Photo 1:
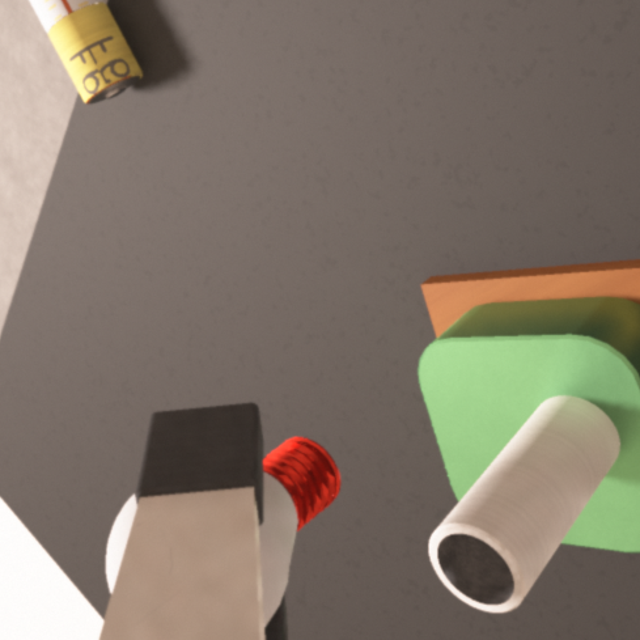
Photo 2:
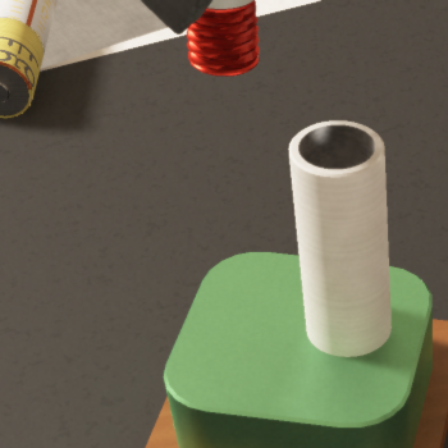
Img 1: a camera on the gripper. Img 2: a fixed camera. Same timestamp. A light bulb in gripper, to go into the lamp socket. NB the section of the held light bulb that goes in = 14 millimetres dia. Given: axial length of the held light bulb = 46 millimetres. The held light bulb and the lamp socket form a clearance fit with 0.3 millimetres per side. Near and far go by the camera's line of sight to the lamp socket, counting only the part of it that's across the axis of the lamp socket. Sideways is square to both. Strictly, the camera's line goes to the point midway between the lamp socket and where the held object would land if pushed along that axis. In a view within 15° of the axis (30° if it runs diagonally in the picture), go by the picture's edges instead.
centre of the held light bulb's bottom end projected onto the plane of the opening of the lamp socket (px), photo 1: (321, 460)
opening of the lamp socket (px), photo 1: (474, 569)
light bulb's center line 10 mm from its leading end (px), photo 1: (278, 495)
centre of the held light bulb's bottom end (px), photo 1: (311, 469)
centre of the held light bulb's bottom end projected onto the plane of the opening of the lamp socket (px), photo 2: (226, 76)
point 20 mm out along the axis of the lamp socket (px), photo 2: (330, 51)

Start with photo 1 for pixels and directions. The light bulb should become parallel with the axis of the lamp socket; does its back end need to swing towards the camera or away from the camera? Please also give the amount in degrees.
away, 4.8°
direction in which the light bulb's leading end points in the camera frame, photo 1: [0.62, -0.29, 0.73]
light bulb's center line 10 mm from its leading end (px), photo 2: (221, 12)
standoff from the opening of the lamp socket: 3.4 mm
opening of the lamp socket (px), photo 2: (336, 146)
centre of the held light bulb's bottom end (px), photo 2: (224, 61)
